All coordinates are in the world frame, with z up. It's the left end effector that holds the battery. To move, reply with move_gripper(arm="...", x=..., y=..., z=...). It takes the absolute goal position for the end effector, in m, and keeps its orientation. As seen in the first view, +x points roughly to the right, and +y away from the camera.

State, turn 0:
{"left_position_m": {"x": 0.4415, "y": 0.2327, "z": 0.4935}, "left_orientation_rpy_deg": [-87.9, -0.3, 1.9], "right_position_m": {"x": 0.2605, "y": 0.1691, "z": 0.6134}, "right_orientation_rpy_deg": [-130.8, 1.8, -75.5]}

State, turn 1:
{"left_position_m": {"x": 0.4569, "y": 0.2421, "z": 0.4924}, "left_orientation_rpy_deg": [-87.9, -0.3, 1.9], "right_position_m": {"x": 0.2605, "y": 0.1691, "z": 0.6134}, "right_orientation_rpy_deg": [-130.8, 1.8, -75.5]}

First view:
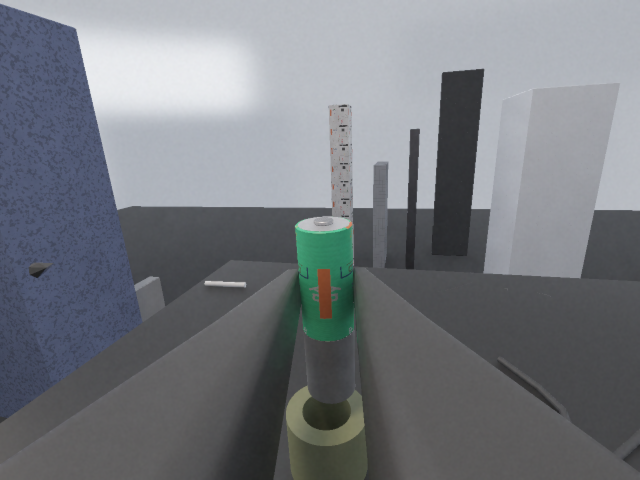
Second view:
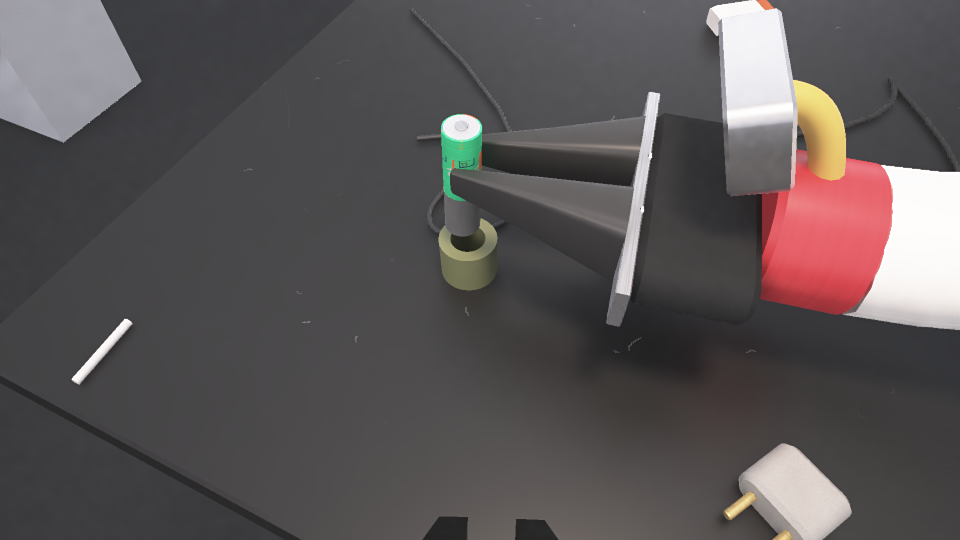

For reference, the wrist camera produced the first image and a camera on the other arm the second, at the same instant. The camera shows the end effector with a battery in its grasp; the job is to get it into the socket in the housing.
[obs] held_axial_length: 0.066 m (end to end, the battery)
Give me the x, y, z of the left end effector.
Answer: {"x": 0.4569, "y": 0.2421, "z": 0.4924}
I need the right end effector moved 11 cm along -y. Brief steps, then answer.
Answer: Now at {"x": 0.2605, "y": 0.1691, "z": 0.6134}
Move by {"x": 0.0000, "y": -0.1100, "z": 0.0000}
x: 0.2605 + 0.0000 = 0.2605
y: 0.1691 - 0.1100 = 0.0591
z: 0.6134 + 0.0000 = 0.6134
Answer: move_gripper(arm="right", x=0.2605, y=0.0591, z=0.6134)
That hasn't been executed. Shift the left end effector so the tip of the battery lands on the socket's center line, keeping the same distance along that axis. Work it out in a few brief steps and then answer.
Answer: Now at {"x": 0.4569, "y": 0.2421, "z": 0.4924}
Move by {"x": -0.0020, "y": -0.0031, "z": 0.0000}
x: 0.4569 - 0.0020 = 0.4549
y: 0.2421 - 0.0031 = 0.2390
z: 0.4924 + 0.0000 = 0.4924
Answer: move_gripper(arm="left", x=0.4549, y=0.2390, z=0.4924)
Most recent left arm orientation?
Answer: [-87.9, -0.3, 1.9]
